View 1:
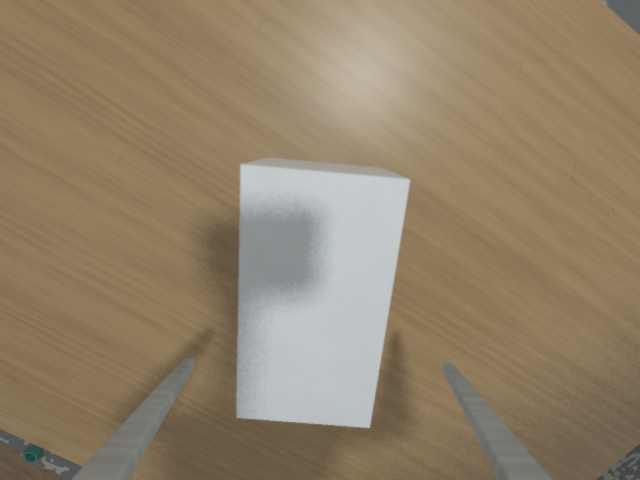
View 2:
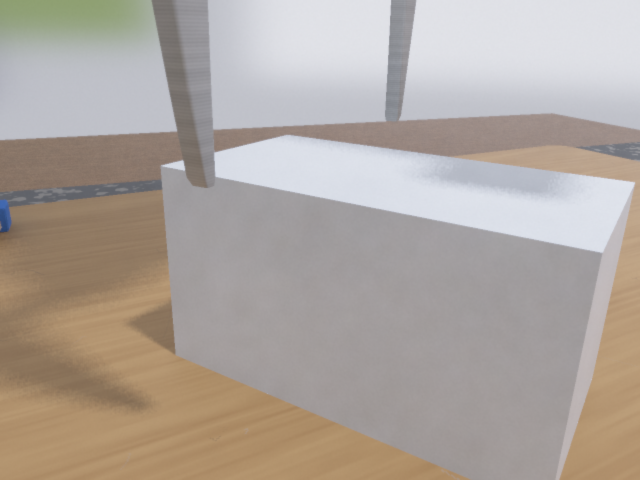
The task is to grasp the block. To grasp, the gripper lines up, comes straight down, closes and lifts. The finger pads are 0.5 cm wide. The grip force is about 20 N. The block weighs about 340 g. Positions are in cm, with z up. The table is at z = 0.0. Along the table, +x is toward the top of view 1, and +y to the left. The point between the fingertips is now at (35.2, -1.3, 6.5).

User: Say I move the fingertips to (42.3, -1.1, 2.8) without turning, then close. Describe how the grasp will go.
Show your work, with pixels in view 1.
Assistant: Open fingertips: (201, 169) and (424, 174)
Their height above the table: 2.8 cm
Way in: clear.
The fingers overlap it by 3.1 cm from their tips.
Width at the pads: 5.8 cm
Once gripped, the pads press on it head-on.
Weight: about 340 g
Center of mass: (314, 282), 5.4 cm horizontally from the middle of where it's gripped
The pads can hold that.
Answer: It's held firmly, and lifts cleanly.
